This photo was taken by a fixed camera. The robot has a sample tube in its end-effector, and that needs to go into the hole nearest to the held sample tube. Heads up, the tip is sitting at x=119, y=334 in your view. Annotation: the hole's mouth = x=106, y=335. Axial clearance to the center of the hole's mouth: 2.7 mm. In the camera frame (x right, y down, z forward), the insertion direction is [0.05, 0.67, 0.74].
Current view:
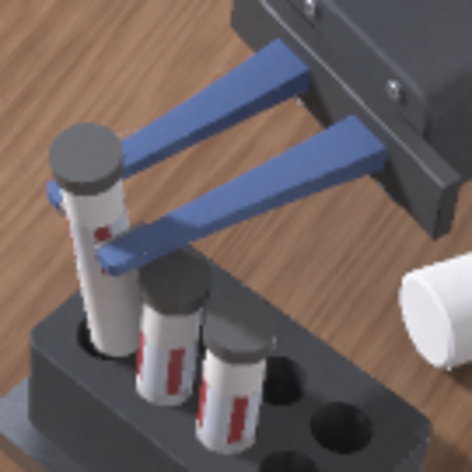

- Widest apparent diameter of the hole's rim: 60 px
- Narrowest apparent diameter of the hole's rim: 48 px
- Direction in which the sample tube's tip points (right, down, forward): [0.20, 0.60, 0.77]
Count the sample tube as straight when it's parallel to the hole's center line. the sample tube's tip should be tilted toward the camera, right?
yes
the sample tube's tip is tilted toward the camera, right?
no
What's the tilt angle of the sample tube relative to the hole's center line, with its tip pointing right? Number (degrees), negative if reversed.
+8
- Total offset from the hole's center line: 3.8 mm
